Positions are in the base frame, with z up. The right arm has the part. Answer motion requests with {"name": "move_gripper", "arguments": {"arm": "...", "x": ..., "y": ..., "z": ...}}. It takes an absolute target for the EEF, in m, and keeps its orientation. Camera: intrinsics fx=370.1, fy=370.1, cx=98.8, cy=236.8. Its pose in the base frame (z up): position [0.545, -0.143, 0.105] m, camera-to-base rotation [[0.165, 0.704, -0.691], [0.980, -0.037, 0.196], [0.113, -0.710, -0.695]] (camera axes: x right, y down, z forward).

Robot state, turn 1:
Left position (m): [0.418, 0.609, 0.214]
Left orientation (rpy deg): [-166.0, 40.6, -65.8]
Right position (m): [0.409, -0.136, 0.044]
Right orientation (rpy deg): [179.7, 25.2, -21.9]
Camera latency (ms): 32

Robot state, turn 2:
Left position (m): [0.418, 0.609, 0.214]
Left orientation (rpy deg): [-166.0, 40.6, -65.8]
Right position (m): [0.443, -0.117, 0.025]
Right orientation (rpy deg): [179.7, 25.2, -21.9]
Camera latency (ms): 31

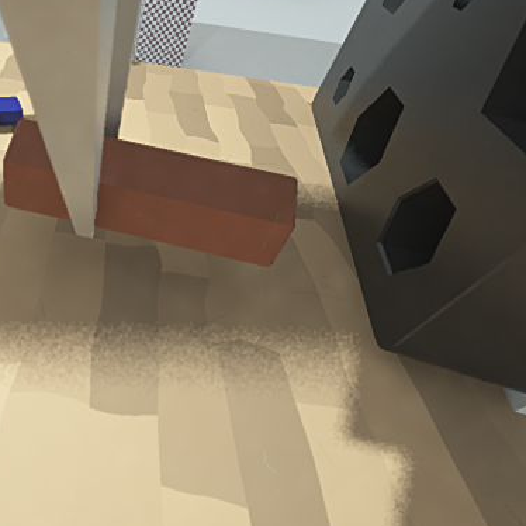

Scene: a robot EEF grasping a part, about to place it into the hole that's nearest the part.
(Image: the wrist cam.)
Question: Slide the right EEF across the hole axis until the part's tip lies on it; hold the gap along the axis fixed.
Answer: {"name": "move_gripper", "arguments": {"arm": "right", "x": 0.429, "y": -0.110, "z": 0.026}}

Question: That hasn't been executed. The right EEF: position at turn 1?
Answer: [0.409, -0.136, 0.044]
